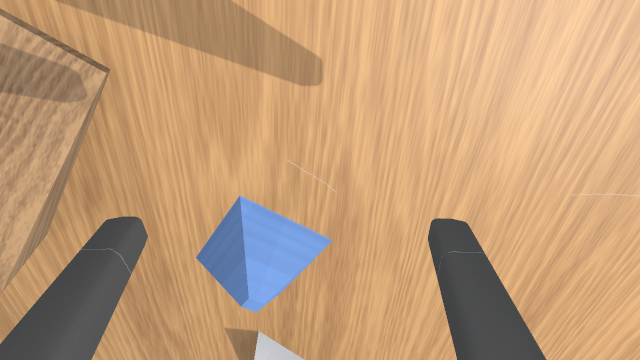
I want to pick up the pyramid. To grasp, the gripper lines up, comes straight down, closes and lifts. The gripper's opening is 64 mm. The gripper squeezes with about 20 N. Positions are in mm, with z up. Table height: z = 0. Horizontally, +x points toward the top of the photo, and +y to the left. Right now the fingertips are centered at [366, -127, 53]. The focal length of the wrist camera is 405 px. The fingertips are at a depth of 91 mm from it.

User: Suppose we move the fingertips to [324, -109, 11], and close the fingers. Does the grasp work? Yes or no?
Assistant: No
